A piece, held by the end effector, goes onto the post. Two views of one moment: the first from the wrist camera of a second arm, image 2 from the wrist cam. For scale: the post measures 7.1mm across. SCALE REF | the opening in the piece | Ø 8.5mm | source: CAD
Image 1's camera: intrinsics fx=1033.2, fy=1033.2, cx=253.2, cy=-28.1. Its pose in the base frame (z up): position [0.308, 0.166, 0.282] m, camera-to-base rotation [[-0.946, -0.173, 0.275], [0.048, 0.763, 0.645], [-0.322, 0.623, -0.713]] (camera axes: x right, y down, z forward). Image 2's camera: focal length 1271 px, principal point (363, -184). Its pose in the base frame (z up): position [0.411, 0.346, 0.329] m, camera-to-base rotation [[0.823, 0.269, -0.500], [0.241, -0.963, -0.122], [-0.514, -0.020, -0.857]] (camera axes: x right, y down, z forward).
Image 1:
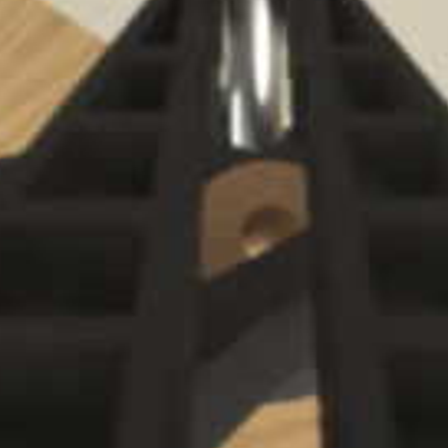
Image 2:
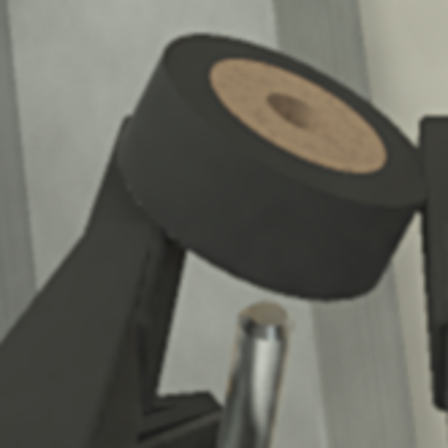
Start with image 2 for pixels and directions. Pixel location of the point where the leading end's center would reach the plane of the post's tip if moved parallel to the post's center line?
(233, 310)

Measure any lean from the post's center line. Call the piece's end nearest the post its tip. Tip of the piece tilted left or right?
Left

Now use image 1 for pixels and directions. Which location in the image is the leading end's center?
(272, 235)

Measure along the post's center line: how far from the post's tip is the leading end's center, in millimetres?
14.0 mm

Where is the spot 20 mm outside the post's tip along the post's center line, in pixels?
(255, 247)

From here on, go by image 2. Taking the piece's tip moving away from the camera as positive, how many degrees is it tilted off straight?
-5.9°

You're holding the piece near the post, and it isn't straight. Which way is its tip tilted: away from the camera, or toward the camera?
toward

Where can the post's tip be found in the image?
(268, 313)

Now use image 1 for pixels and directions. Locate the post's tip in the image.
(255, 136)

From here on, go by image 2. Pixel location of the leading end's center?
(249, 207)

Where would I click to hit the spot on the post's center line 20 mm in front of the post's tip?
(293, 166)

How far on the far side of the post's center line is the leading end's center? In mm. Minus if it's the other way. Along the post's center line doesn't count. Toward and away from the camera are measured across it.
-0.4

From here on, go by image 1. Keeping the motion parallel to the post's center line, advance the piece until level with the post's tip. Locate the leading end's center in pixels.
(273, 156)

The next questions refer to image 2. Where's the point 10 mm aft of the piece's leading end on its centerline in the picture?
(287, 135)

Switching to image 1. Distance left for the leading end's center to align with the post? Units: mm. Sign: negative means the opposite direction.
2.4

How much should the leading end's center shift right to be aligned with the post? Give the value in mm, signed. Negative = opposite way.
-2.4

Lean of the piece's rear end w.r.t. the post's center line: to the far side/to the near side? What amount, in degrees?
17.2 degrees to the far side
